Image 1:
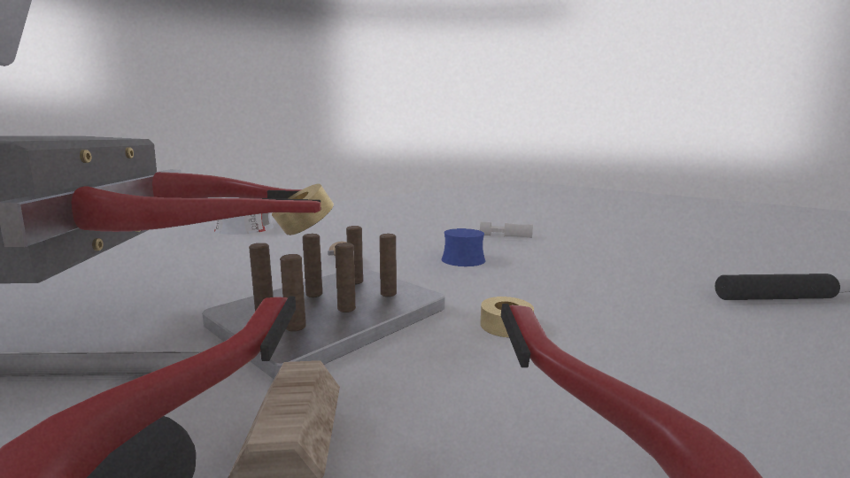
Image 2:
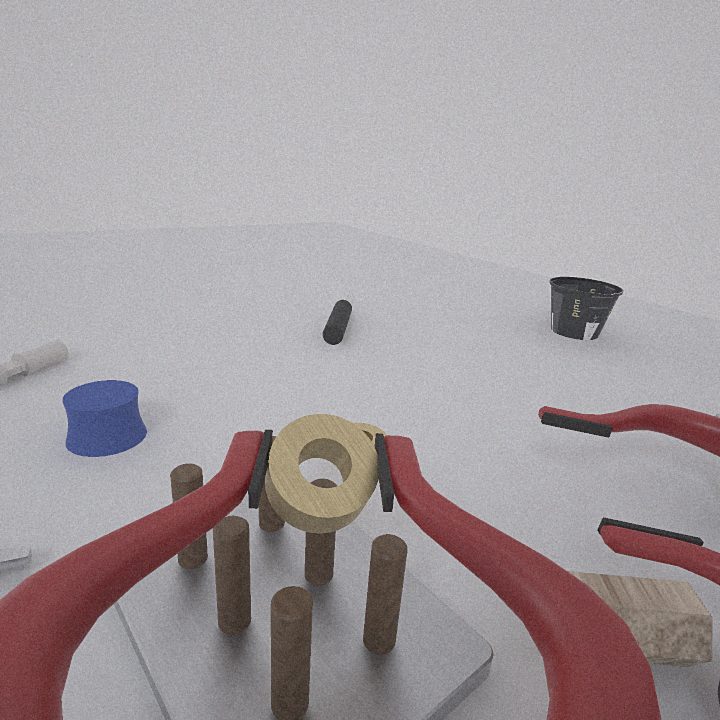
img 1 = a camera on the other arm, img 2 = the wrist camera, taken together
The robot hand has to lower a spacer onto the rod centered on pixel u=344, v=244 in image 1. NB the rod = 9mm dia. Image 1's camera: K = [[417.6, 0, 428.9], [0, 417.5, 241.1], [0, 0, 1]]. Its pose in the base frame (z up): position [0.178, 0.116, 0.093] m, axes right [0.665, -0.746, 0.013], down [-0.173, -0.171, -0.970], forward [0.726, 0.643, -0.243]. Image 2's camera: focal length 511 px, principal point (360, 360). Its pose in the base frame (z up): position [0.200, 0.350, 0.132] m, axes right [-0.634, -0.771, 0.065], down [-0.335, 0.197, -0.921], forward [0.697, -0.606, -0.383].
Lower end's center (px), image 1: (310, 218)
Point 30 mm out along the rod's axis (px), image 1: (341, 182)
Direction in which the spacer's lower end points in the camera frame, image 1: [0.45, 0.78, 0.44]
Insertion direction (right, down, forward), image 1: [-0.01, 0.97, 0.24]
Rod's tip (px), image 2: (322, 486)
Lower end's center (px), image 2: (317, 481)
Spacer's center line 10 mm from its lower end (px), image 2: (324, 463)
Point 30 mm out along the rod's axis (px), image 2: (327, 393)
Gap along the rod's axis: 13.0 mm
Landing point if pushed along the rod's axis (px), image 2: (316, 522)
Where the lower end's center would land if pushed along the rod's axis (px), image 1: (311, 245)
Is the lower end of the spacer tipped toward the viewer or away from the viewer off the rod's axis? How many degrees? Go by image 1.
8° away
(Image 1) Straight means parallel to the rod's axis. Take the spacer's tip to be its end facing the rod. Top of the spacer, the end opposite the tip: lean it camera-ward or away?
Away
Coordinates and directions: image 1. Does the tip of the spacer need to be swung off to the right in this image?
No.
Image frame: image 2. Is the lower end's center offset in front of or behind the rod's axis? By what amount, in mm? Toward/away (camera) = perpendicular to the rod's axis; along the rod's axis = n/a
15.4 mm in front
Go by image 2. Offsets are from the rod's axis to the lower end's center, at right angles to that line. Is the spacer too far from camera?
No
